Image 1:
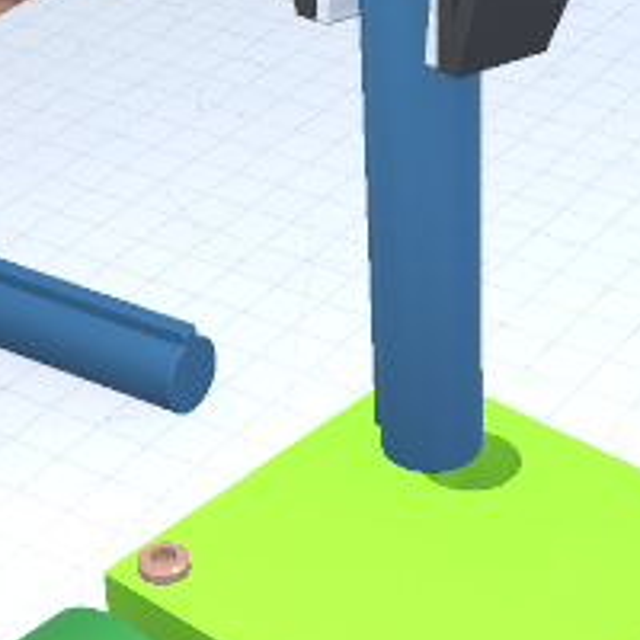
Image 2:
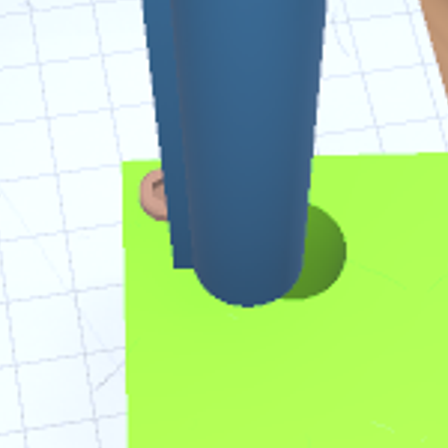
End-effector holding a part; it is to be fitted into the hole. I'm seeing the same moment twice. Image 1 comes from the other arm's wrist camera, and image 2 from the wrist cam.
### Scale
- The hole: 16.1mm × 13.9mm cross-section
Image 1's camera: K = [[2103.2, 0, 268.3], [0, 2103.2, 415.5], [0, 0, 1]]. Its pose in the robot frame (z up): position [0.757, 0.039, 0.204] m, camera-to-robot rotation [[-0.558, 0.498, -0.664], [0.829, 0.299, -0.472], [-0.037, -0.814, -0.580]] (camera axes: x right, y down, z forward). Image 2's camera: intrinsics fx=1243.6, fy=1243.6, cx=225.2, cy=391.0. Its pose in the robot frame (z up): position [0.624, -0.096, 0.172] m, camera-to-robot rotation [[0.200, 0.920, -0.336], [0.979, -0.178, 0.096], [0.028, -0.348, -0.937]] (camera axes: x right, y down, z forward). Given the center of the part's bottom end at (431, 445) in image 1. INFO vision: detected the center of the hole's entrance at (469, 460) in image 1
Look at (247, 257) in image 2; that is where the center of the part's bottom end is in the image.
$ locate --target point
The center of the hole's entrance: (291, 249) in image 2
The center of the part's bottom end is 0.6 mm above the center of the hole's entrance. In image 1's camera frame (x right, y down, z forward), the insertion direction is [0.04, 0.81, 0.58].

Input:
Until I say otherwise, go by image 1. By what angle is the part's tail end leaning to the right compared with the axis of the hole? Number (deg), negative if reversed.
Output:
-1
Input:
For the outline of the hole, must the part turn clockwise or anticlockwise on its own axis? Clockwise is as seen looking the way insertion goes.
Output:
anticlockwise
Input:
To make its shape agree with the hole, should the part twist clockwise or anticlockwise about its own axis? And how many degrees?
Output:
anticlockwise, 4 deg
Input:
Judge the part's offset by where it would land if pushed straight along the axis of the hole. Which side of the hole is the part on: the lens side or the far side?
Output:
the far side
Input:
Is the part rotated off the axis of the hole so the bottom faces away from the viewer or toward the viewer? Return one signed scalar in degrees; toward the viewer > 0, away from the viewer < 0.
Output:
2
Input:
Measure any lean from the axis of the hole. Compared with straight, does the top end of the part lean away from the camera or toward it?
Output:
away
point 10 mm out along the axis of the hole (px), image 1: (470, 399)
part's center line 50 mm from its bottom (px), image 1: (424, 107)
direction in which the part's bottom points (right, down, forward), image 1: [0.06, 0.84, 0.55]
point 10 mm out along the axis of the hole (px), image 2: (297, 210)
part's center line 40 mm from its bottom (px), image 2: (248, 60)
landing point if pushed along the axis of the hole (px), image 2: (247, 259)
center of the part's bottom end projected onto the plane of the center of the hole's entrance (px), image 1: (431, 448)
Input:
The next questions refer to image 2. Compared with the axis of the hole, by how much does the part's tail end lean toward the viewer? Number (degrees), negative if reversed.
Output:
0
